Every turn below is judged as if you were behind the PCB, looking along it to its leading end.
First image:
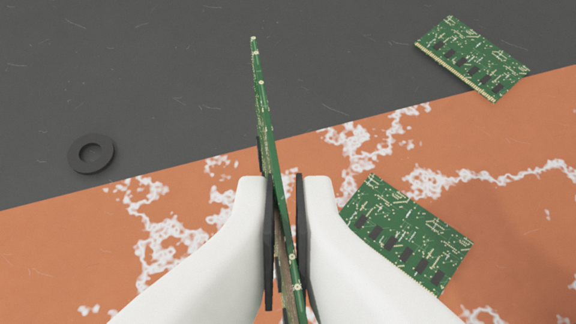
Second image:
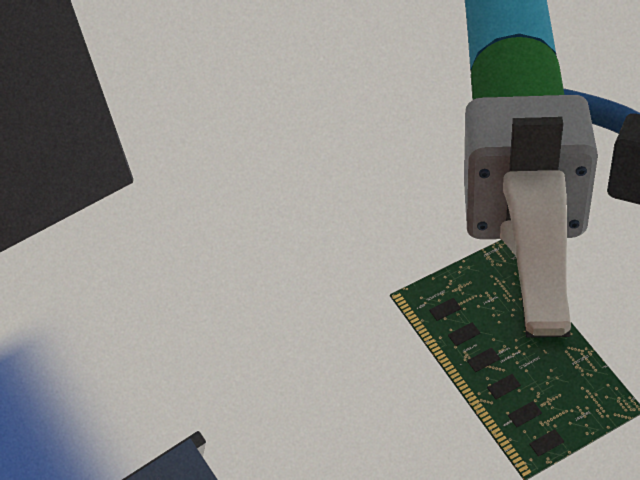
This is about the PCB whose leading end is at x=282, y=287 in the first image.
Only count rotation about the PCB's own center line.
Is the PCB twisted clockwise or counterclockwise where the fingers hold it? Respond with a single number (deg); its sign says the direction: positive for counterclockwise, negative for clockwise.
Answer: 8.8
